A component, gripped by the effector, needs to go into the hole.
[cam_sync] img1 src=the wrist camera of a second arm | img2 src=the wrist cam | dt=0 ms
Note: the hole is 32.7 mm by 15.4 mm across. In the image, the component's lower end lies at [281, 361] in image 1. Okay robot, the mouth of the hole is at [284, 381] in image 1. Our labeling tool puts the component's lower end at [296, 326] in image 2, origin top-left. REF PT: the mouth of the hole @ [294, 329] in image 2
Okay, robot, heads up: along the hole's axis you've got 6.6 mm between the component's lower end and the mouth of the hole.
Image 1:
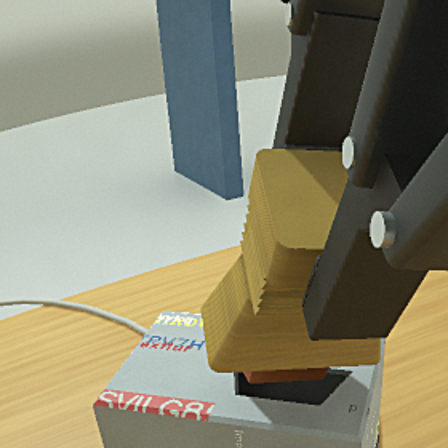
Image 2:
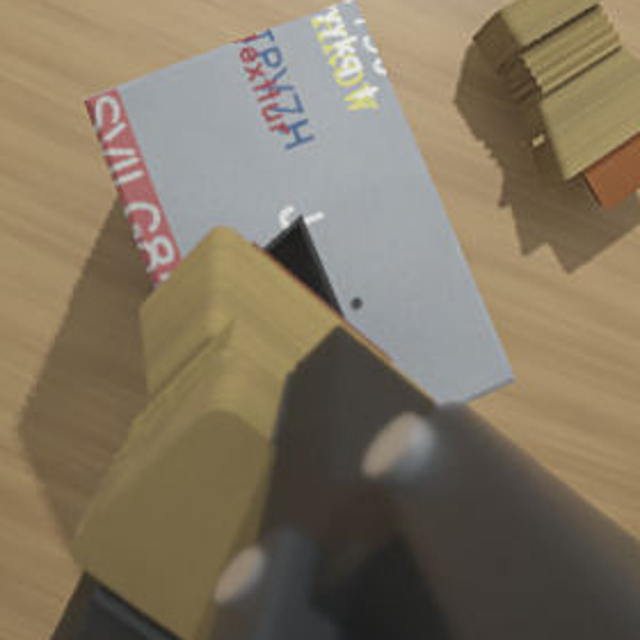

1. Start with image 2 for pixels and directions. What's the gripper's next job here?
Tilt the component's rear end 10° to the right and 23° toward the top of the picture, pivoting on its leading end. Turn it 26° clockwise, as seen from its rear end. Then slide it straight in.
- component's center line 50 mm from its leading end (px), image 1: [325, 230]
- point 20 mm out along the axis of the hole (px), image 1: [282, 318]
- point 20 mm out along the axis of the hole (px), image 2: [304, 334]
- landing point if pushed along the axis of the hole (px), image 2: [293, 325]
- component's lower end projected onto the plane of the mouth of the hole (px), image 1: [282, 380]
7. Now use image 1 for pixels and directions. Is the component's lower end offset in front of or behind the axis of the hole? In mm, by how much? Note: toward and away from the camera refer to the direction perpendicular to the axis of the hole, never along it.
behind, 0.3 mm
